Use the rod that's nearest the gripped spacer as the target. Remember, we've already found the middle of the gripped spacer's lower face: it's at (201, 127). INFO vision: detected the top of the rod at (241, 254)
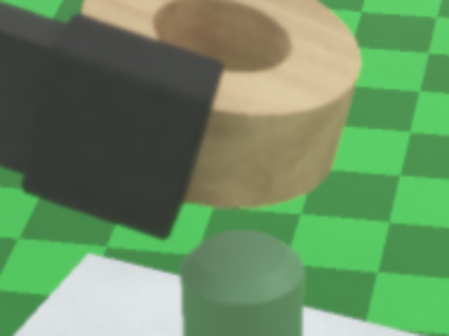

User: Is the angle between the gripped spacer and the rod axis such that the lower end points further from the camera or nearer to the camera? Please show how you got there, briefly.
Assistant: If it were straight, the gripped spacer would be seen about 60° from end-on
It's seen about 57° from end-on
Its top leans 60 - 57 = 3° nearer to the camera, so its lower end points further from the camera
Answer: further

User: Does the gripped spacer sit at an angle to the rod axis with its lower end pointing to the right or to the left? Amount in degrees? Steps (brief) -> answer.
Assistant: Lower end at (201, 127)
10 mm back along its center line: (218, 52)
If it were straight, that would be at (199, 48)
The difference has a component of 19.2 px to the right
At about 9.16 px/mm, that's 19.2 / 9.16 = 2.1 mm
Its top leans asin(2.1 / 10) = 12° that way, so its lower end points to the left
Answer: left, 12 degrees

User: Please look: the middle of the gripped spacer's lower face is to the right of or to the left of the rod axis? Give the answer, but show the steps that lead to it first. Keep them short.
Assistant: Lower end at (201, 127), rod at (241, 254)
Gap along the axis ≈ 18.6 mm
Pushed straight on, it lands at (205, 264)
Its miss has a component of 36.5 px to the left
Scale that way ≈ 8.48 px/mm
Offset = 36.5 / 8.48 = 4.3 mm
Answer: left

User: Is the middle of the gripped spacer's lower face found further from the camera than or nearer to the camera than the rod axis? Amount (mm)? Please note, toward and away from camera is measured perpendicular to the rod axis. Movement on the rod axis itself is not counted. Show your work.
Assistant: Lower end at (201, 127), rod at (241, 254)
Gap along the axis ≈ 18.6 mm
Pushed straight on, it lands at (205, 264)
Its miss has a component of 9.3 px nearer to the camera
Scale that way ≈ 4.75 px/mm
Offset = 9.3 / 4.75 = 2.0 mm
Answer: nearer, 2.0 mm

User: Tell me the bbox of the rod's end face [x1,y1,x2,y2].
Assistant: [196, 229, 287, 280]

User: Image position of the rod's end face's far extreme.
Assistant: (240, 229)

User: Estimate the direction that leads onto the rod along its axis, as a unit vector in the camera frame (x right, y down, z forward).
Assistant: [0.02, 0.81, 0.59]

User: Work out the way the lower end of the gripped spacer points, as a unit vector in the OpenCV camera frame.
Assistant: [-0.20, 0.77, 0.61]

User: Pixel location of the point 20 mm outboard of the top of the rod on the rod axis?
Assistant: (239, 107)

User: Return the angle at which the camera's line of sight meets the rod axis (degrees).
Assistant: 56 degrees
